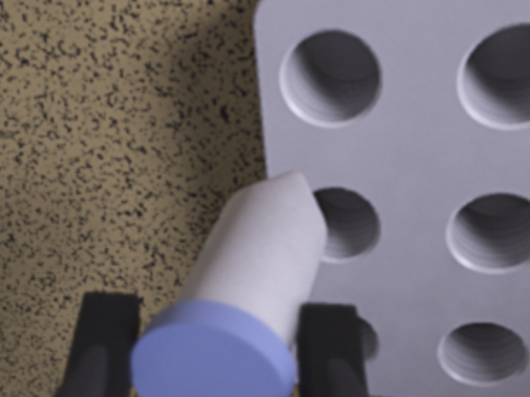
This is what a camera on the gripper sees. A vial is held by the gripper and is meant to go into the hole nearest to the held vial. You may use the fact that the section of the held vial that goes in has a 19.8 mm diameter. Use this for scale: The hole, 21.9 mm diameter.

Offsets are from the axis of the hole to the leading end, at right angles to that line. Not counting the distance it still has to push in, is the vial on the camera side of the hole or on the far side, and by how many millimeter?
On the far side, 6.2 mm.

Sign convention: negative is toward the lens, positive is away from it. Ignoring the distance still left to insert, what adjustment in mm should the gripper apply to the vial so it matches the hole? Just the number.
-6.2

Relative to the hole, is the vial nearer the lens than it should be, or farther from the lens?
Farther
